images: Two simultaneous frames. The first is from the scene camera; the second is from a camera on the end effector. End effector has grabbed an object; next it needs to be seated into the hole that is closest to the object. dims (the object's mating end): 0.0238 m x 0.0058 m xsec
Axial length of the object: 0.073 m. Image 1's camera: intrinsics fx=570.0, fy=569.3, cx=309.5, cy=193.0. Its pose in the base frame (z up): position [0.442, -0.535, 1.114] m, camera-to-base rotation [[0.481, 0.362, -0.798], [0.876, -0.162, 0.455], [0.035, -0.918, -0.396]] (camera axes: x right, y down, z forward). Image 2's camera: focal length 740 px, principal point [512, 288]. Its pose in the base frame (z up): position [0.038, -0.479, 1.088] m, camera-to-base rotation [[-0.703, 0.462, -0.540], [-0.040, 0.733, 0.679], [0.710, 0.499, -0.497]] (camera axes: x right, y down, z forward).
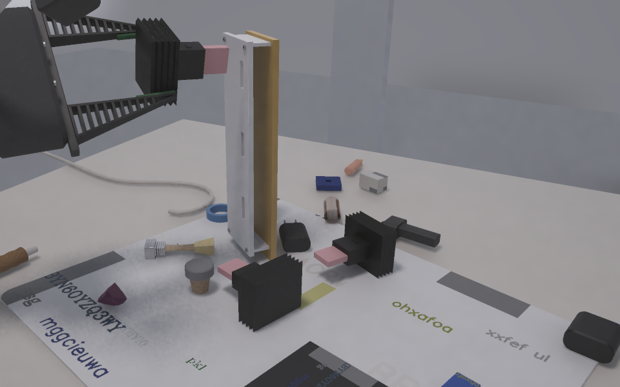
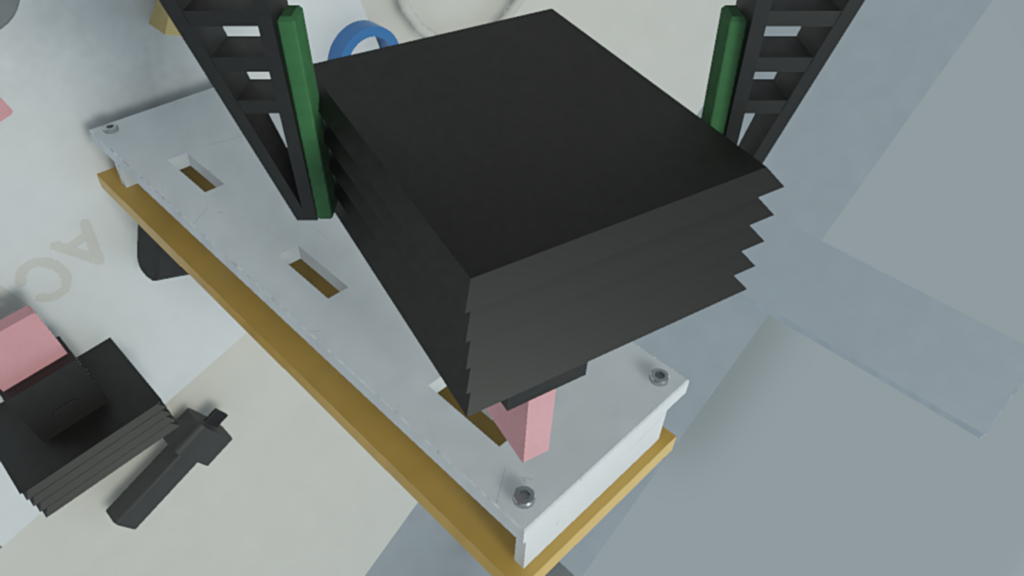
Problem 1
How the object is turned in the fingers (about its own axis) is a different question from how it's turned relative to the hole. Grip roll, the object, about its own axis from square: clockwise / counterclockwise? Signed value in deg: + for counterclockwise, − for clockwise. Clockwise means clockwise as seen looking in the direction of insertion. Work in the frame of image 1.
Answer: 30
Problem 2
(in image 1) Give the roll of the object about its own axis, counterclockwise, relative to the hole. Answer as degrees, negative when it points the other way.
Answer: -15
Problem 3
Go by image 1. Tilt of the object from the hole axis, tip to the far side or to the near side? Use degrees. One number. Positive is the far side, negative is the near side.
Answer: 2
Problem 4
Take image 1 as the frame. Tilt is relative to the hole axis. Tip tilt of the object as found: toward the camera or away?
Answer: As found, the tip is tilted 2° away from the camera.
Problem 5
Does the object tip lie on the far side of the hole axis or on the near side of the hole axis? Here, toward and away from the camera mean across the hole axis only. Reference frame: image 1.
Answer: near side
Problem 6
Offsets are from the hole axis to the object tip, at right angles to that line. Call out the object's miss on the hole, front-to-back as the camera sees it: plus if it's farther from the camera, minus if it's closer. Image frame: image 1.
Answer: -8 mm
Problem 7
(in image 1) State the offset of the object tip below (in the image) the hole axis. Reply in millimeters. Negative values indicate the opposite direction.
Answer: -14
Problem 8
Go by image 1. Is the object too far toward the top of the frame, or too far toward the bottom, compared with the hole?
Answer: Too far toward the top
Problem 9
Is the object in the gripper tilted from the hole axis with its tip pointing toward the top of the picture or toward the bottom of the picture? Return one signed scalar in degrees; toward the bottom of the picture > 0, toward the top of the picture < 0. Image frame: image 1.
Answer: 1
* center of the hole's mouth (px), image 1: [241, 74]
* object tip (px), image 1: [226, 59]
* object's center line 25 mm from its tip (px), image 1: [199, 60]
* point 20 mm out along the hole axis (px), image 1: [220, 76]
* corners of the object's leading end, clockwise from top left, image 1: [226, 45], [229, 48], [226, 72], [224, 69]
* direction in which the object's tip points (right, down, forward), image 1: [0.86, -0.15, 0.49]
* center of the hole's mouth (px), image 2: [473, 407]
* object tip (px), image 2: [505, 416]
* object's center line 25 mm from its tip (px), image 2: [509, 337]
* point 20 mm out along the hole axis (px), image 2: [473, 350]
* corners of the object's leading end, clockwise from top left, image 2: [468, 383], [491, 373], [545, 451], [522, 463]
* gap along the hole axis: 16 mm
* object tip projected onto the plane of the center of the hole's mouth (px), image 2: [503, 459]
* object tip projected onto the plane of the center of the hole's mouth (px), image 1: [243, 58]
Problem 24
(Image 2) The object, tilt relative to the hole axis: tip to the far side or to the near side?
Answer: far side
